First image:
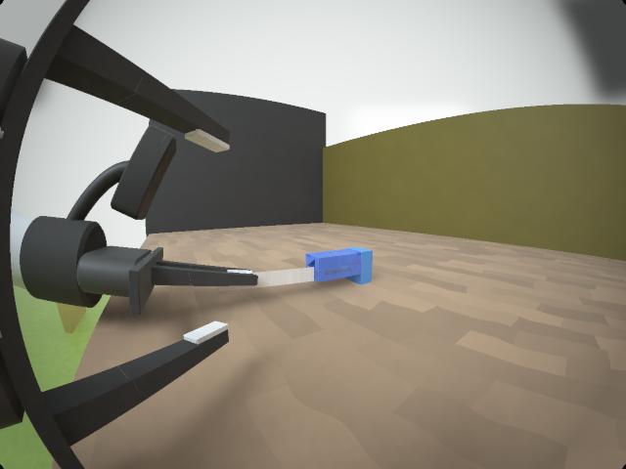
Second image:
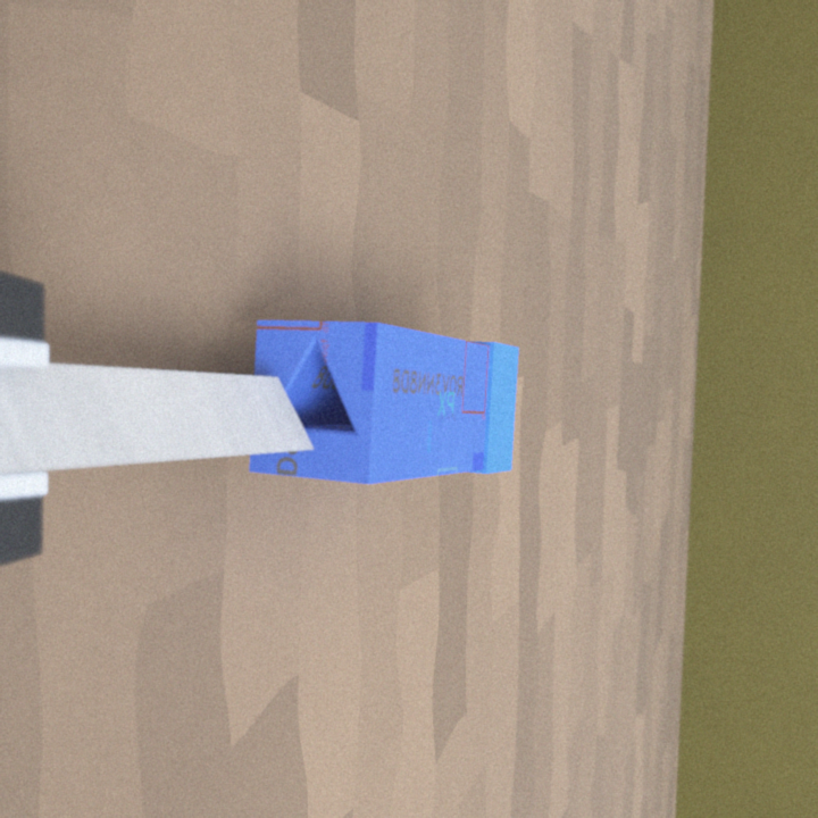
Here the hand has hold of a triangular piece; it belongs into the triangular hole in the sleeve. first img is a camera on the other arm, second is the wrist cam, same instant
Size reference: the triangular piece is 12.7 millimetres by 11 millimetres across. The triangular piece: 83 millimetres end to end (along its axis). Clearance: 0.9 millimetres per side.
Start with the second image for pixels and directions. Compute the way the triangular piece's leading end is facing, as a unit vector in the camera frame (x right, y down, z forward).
[0.40, 0.00, 0.92]
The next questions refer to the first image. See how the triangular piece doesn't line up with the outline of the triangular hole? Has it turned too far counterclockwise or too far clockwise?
counterclockwise
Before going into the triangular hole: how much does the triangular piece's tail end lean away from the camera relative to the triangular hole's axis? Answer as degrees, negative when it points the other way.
-1
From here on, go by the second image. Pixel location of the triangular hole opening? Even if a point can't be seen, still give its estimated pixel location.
(311, 399)
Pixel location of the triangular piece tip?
(277, 424)
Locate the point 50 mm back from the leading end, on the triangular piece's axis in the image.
(29, 431)
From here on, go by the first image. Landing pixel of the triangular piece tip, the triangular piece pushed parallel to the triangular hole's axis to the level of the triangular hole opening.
(314, 272)
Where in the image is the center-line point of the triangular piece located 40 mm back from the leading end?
(269, 277)
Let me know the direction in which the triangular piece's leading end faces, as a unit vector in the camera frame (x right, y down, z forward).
[0.87, -0.03, 0.49]
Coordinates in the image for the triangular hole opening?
(312, 267)
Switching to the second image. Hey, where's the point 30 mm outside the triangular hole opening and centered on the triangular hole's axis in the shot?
(186, 394)
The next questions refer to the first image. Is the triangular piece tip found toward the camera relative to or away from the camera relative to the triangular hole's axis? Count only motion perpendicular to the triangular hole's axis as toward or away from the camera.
toward
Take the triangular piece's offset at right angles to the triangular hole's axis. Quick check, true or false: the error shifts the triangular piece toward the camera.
True
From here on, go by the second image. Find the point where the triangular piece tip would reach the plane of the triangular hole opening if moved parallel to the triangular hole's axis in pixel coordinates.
(287, 424)
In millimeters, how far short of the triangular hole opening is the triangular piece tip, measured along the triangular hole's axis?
3 mm
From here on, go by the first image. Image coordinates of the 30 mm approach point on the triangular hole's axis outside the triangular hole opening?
(281, 271)
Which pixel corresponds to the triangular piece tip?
(311, 273)
